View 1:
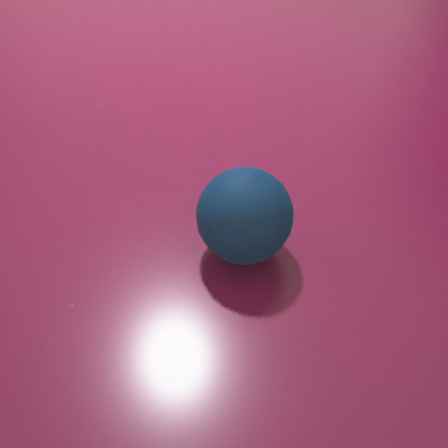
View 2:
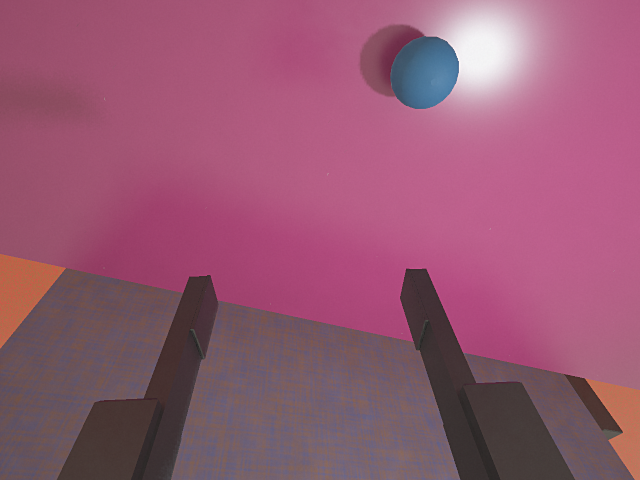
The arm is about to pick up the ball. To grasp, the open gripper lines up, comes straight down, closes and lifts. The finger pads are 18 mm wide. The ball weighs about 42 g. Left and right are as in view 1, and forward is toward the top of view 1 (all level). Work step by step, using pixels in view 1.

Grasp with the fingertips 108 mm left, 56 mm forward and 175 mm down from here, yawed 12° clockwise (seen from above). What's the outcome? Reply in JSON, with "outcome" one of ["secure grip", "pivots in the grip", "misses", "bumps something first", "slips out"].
Open fingertips: (180, 165) and (215, 261)
Their height above the table: 36 mm
Way in: clear.
The fingers overlap it by 9 mm from their tips.
They meet a corner or a slope.
That's too steep for friction to hold.
Answer: {"outcome": "slips out"}
